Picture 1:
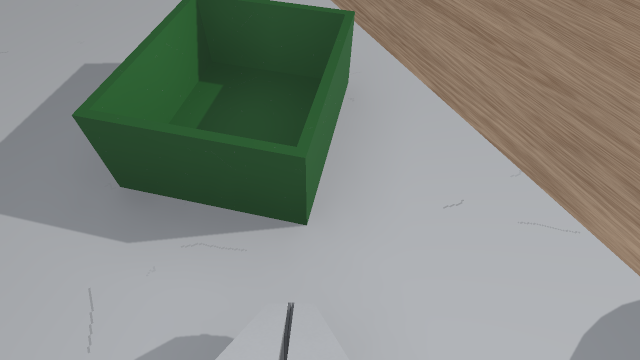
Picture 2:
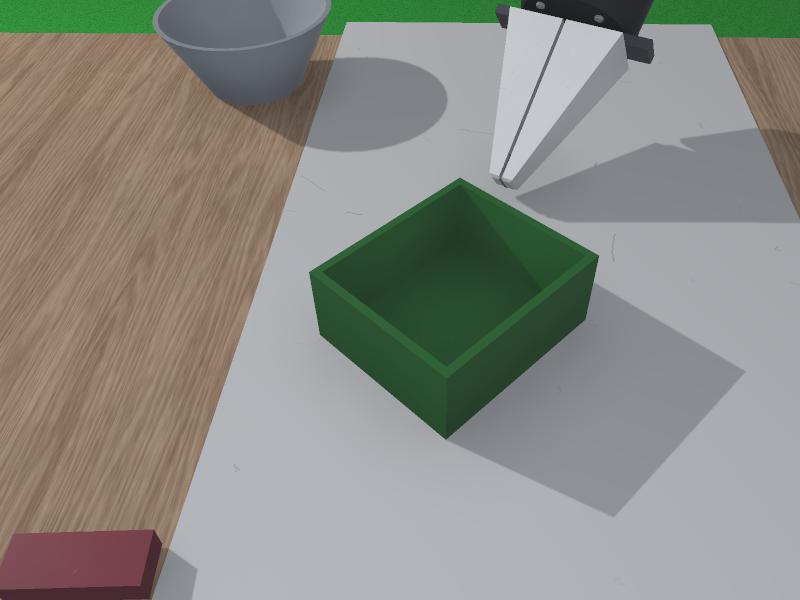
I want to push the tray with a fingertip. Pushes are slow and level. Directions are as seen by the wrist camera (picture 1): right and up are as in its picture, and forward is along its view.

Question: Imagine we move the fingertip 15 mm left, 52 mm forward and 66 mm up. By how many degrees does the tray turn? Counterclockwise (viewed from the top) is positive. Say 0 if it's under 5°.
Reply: 12

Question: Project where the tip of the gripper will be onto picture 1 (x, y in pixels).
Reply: (267, 130)

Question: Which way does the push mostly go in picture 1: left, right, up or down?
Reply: up

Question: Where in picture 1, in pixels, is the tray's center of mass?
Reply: (244, 103)
